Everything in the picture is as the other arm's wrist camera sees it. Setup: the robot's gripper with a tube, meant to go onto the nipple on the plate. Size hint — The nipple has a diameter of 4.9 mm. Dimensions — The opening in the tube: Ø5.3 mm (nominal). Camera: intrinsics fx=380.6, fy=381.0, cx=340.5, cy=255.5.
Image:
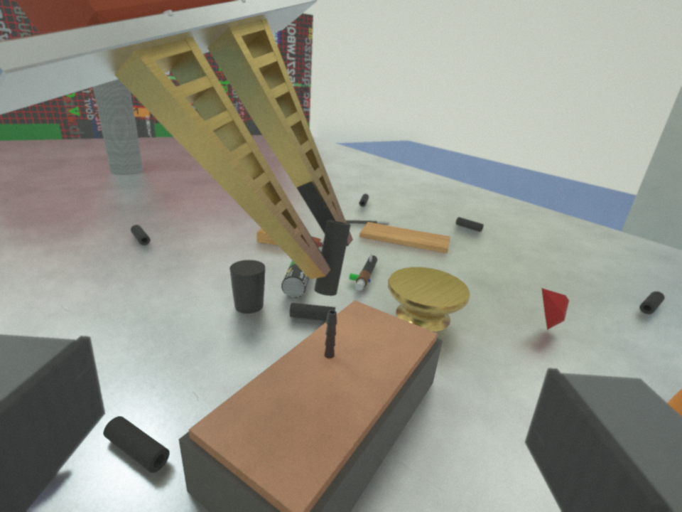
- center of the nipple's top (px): (332, 312)
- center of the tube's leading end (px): (325, 292)
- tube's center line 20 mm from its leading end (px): (334, 246)
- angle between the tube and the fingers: 42°
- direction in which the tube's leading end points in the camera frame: [-0.19, 0.96, 0.18]
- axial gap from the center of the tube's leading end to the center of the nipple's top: 9.9 mm
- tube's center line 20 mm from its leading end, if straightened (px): (327, 249)

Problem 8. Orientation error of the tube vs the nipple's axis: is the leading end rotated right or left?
left

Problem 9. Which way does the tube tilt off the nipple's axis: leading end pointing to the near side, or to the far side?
near side

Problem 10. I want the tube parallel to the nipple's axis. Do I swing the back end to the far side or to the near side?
near side
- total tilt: 16°
